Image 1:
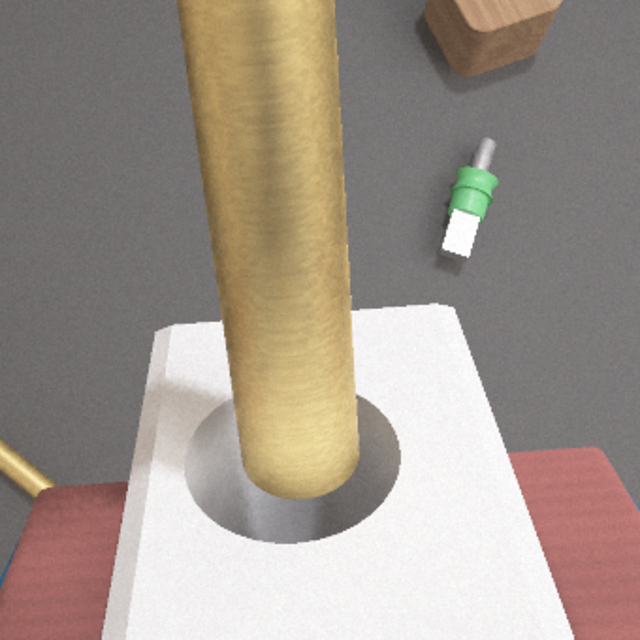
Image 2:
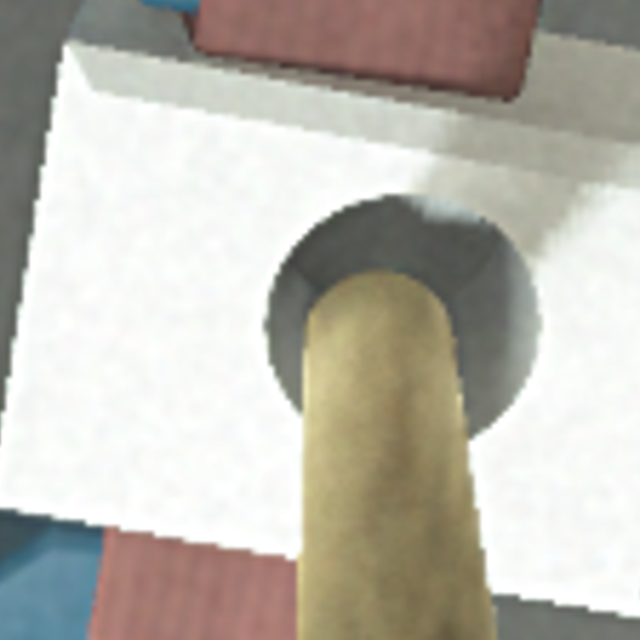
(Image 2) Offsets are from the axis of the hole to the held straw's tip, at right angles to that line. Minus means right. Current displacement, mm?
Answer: 1.6 mm
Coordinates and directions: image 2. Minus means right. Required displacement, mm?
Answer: -1.6 mm
